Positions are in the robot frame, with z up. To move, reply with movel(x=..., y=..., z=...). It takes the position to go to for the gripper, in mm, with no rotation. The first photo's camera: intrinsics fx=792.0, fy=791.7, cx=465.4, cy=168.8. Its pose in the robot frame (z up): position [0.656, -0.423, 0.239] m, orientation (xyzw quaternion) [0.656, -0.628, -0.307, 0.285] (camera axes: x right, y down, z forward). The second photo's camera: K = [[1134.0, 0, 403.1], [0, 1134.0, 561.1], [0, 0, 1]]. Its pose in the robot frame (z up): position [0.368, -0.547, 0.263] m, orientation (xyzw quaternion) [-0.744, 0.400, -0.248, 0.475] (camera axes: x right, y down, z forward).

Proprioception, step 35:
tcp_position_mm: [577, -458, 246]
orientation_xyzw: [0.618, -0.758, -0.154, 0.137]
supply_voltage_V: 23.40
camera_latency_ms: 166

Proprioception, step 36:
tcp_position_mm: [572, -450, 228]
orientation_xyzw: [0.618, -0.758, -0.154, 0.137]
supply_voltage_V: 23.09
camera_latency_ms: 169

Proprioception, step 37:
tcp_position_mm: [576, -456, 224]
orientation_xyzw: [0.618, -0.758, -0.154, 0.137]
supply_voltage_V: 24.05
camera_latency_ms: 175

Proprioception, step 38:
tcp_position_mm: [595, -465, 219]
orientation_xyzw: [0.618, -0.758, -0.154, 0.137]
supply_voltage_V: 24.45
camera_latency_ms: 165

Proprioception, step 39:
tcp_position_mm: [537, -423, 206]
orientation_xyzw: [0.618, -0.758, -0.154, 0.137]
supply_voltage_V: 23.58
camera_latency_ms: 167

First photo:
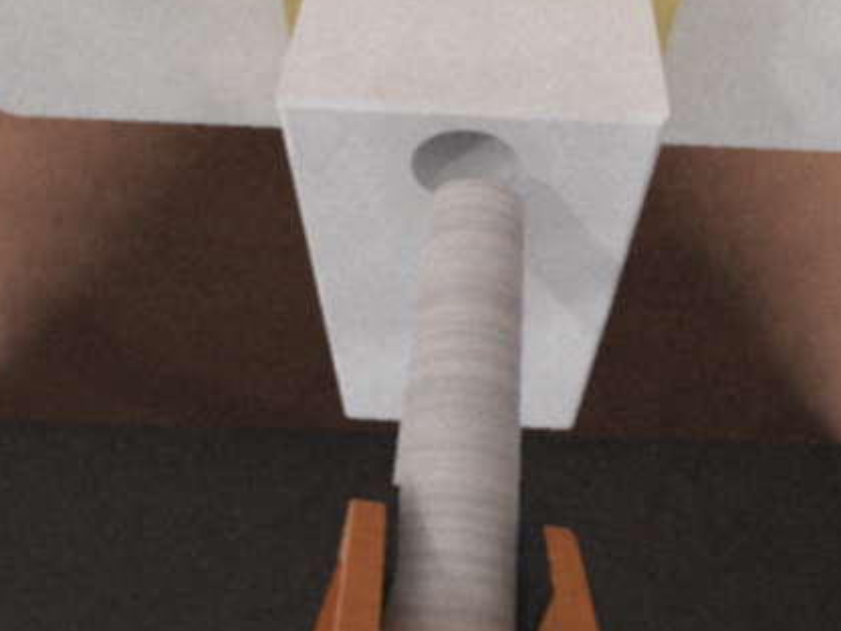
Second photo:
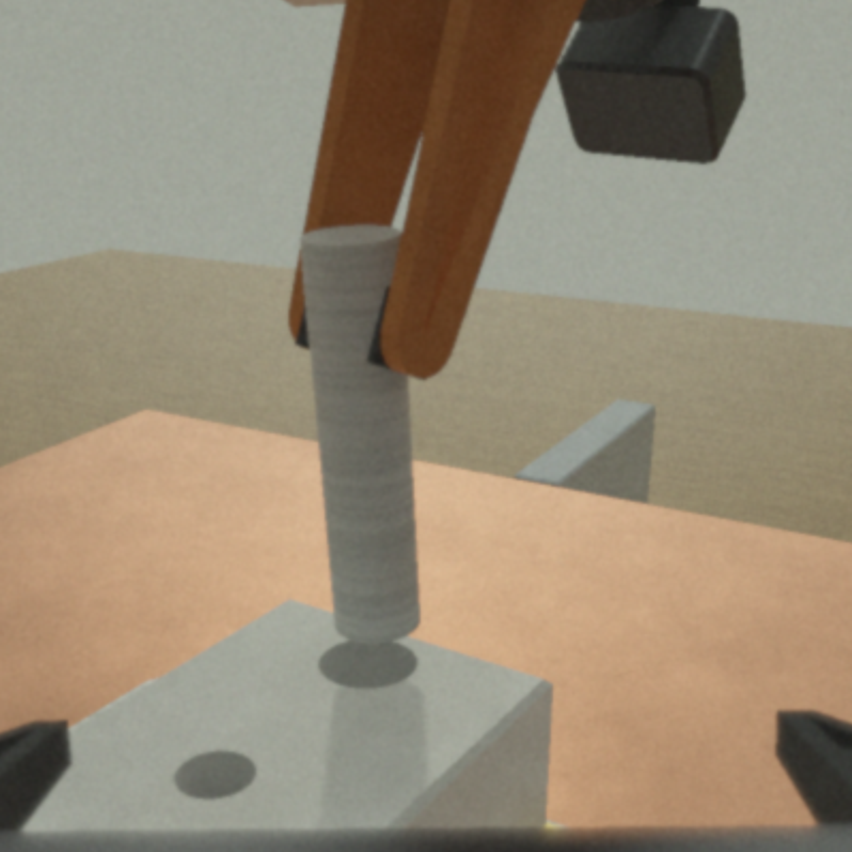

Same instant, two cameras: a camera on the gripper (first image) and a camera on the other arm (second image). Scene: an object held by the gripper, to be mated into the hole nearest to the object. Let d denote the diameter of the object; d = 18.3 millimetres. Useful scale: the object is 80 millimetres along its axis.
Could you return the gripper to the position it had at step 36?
movel(x=572, y=-450, z=228)
